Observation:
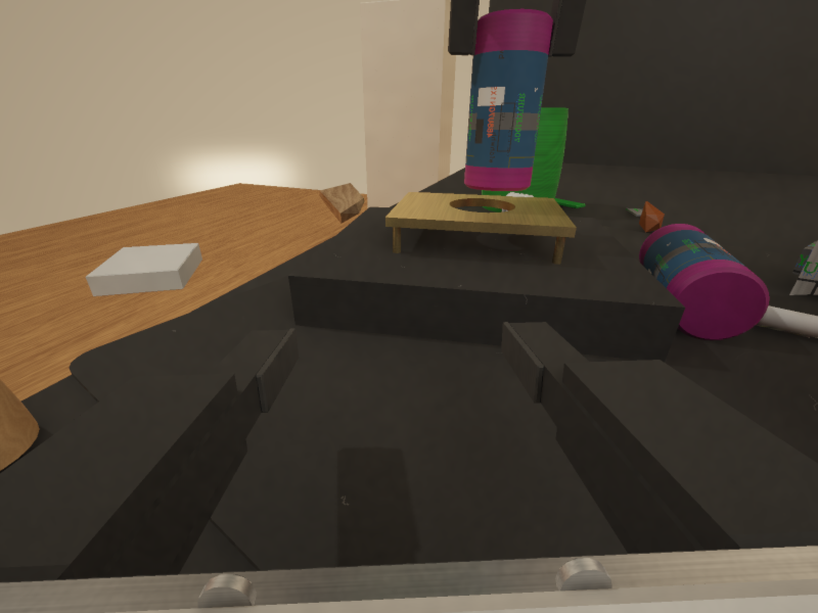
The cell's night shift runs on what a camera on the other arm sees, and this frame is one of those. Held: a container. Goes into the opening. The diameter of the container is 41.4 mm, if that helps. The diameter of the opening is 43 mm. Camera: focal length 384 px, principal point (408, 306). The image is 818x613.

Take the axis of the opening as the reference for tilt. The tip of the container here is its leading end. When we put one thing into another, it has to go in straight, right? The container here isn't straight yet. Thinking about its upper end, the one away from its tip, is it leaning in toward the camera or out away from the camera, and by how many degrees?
Out away from the camera, 3 degrees.
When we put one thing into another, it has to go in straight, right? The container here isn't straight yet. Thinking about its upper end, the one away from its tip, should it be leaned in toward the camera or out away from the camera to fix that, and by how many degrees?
In toward the camera, 3 degrees.
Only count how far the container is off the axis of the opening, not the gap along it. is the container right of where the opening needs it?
yes
